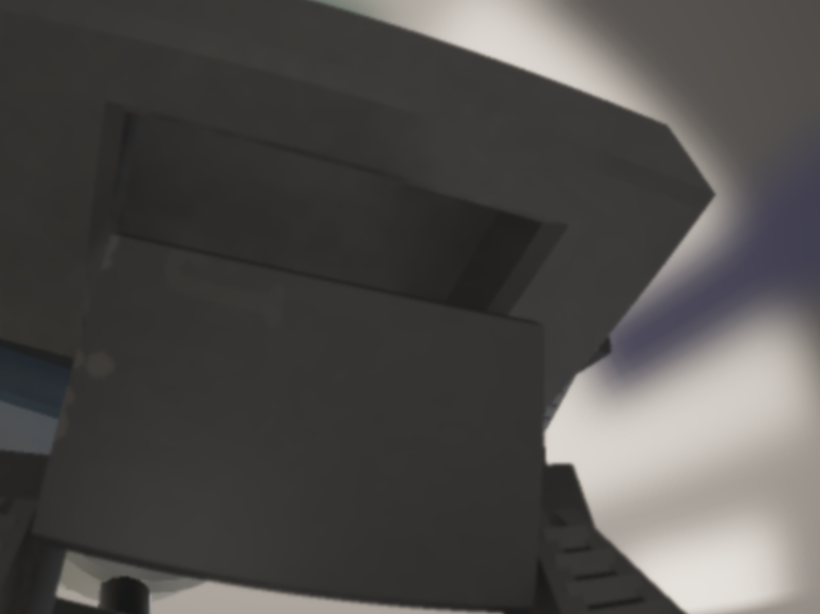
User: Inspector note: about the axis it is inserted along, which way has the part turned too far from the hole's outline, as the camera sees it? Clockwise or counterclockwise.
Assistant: counterclockwise
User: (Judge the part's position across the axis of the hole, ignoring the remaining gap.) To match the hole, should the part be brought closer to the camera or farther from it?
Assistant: Farther
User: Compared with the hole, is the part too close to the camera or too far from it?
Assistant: Too close
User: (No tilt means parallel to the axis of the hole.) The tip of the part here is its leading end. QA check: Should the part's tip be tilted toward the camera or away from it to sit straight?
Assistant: The tip should be tilted 21° away from the camera.
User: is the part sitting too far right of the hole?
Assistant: yes
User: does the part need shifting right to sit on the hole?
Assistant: no
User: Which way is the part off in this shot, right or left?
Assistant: It's off to the right.
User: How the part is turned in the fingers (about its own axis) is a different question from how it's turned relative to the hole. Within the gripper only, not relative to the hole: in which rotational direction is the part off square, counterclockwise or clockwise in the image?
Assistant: Clockwise
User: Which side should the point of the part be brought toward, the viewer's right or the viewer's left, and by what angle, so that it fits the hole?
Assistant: The viewer's left, 6°
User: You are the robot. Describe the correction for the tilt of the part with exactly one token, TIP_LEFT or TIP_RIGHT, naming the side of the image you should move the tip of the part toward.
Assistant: TIP_LEFT
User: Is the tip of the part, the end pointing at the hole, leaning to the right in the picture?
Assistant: Yes
